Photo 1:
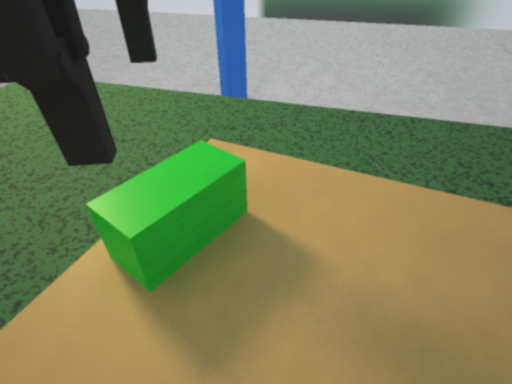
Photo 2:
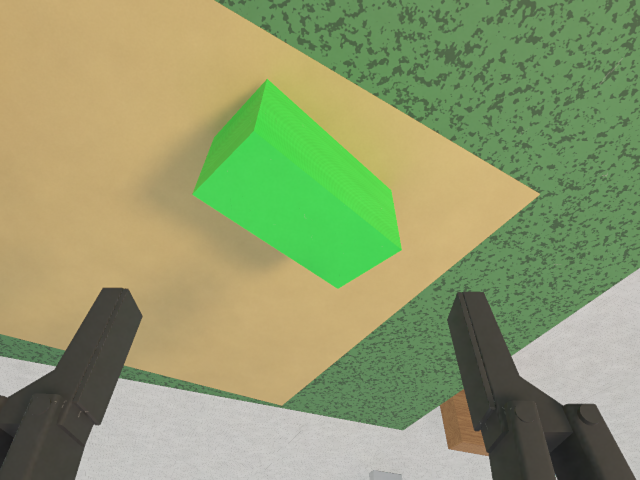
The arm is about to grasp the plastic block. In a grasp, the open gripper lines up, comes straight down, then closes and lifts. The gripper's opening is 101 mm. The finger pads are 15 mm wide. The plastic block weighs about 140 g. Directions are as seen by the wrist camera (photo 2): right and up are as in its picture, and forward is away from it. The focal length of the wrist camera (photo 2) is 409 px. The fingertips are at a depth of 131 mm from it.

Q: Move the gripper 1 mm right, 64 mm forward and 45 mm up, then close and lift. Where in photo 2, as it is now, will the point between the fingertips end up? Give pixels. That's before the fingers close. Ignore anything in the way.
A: (305, 188)

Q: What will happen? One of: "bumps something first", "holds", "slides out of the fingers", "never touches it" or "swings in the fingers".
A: holds

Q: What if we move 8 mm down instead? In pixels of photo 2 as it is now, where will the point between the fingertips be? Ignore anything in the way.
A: (293, 328)

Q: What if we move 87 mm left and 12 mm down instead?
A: (19, 340)

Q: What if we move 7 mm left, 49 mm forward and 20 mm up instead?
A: (285, 241)

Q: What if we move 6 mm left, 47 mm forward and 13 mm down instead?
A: (286, 317)

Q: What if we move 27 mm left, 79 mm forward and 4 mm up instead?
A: (250, 271)

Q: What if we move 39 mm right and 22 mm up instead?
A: (414, 234)

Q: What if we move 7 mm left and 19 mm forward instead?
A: (276, 296)

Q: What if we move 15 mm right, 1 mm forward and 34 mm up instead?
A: (339, 197)
